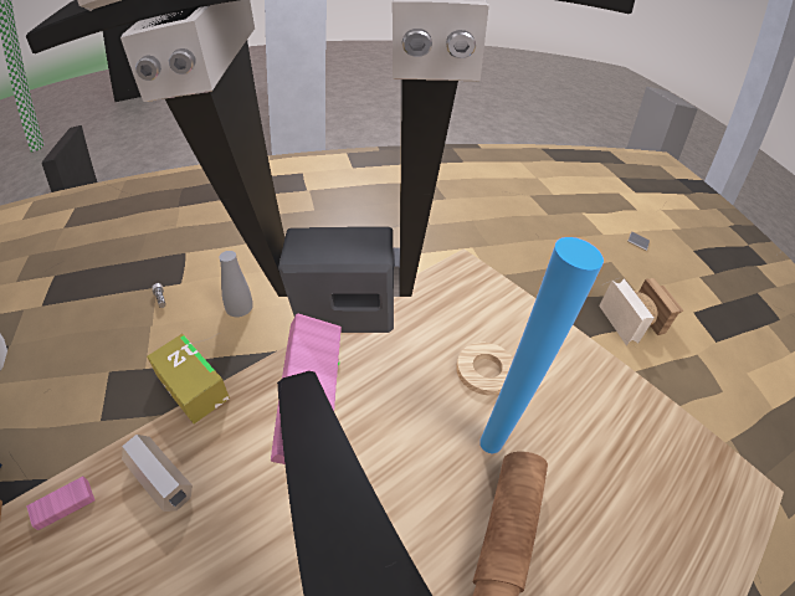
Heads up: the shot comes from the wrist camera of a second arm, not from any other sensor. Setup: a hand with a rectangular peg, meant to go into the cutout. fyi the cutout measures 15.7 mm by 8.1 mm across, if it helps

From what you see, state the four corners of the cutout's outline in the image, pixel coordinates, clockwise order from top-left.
[331, 294], [379, 294], [380, 309], [333, 309]

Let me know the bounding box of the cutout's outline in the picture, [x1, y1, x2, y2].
[331, 294, 380, 309]

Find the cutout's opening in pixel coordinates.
[356, 302]

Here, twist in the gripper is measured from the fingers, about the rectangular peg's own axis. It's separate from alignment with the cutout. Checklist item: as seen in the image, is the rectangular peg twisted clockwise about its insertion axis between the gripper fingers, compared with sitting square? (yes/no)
Yes

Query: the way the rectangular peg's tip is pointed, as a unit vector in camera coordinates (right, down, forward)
[0.00, -0.77, 0.63]

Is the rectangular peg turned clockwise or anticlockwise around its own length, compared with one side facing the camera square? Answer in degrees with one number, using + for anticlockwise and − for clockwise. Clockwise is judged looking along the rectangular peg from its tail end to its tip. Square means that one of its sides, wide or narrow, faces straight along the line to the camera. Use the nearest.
-15

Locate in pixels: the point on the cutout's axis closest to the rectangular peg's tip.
[354, 329]

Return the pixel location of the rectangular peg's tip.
[315, 326]

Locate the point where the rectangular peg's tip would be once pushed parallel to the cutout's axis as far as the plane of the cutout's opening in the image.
[319, 299]

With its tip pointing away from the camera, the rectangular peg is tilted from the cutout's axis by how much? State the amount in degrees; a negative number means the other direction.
+3

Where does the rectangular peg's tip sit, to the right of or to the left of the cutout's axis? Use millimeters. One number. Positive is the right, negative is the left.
-12.3

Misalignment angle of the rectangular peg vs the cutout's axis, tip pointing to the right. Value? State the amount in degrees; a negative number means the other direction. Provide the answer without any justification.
0

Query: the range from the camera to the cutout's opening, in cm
14.8 cm

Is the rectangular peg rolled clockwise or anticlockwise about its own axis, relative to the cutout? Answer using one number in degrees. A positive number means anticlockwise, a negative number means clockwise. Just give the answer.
-28

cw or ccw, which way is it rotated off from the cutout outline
cw
